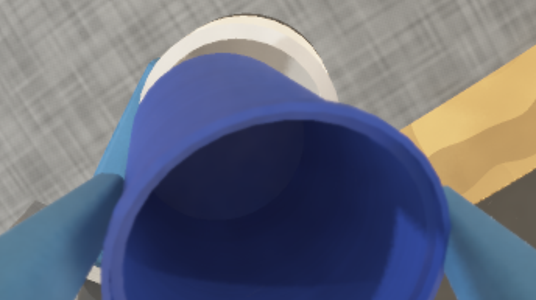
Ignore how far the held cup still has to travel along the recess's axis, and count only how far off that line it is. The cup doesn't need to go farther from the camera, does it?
No, it doesn't.
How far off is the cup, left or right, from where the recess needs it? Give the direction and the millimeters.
3 mm left
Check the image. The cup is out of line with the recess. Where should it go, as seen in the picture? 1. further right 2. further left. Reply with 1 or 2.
1
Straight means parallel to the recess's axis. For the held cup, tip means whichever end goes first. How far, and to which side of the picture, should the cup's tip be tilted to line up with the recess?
14° to the right
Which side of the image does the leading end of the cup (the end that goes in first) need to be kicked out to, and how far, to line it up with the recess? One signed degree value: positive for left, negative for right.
-14°
